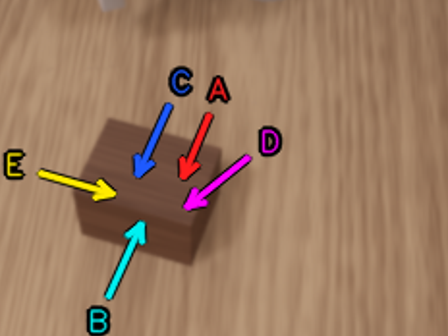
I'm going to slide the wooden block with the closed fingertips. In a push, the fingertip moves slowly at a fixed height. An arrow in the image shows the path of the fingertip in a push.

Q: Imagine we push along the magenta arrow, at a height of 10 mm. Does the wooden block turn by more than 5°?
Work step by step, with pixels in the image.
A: The push goes from (247, 158) to (187, 206).
In the image, it goes mostly left.
The center of mass is at (149, 192). Projected to the push's height, it's at (150, 203).
The push's line passes below the center of mass.
Pushing left, below the center of mass, turns it clockwise.
Answer: Yes
